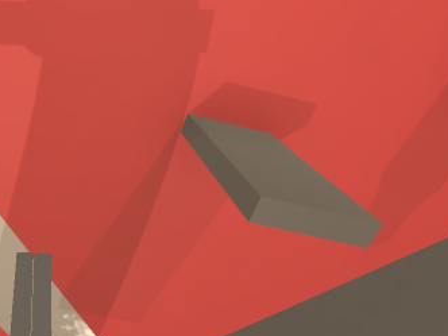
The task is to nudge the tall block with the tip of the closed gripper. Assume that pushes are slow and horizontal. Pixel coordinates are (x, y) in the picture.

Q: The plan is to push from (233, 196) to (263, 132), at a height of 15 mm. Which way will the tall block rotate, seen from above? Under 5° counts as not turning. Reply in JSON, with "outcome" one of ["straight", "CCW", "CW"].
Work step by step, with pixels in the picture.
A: In the picture, it goes mostly up.
The center of mass is at (261, 168). Projected to the push's height, it's at (233, 140).
The push's line passes right of the center of mass.
Pushing up, right of the center of mass, turns it counterclockwise.
Answer: {"outcome": "CCW"}
